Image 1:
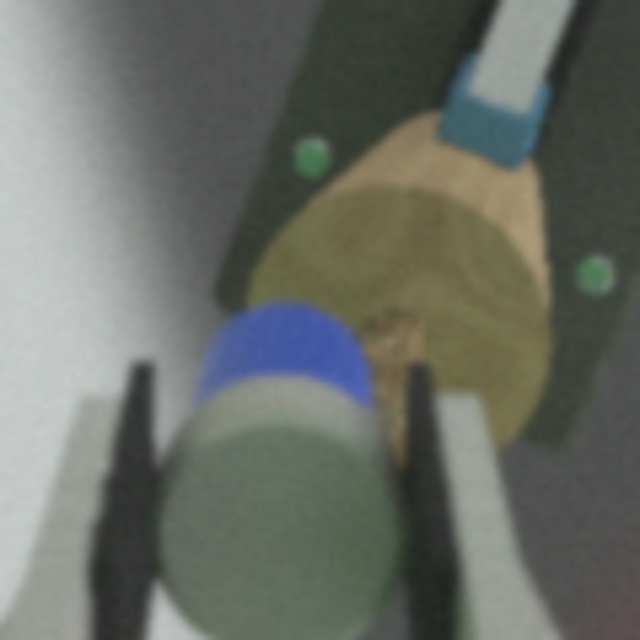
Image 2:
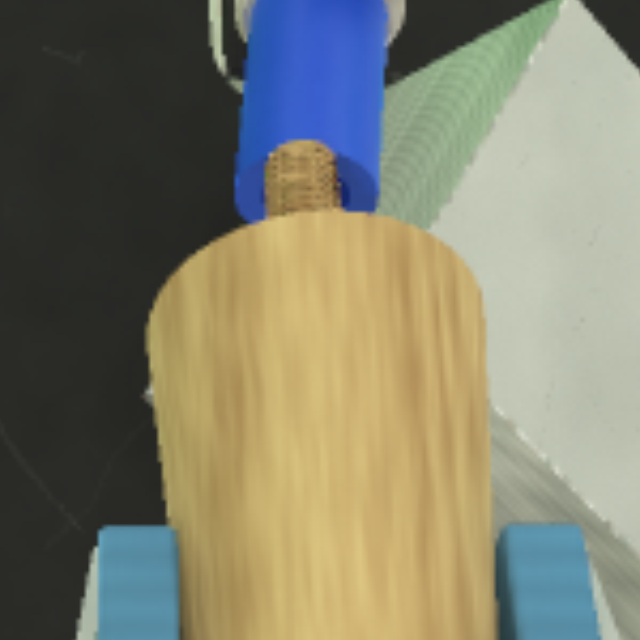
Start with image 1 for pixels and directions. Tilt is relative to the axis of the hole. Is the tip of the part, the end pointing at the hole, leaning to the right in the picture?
No

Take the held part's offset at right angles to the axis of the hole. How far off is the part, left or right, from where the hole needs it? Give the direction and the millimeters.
5.5 mm right

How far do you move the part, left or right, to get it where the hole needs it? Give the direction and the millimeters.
5.5 mm left

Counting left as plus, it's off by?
-5.5 mm

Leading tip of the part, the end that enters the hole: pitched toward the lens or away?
Away

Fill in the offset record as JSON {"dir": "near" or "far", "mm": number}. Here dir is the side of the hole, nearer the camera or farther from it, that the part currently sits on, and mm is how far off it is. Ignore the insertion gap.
{"dir": "far", "mm": 3.2}

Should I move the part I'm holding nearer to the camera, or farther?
I should move it nearer.
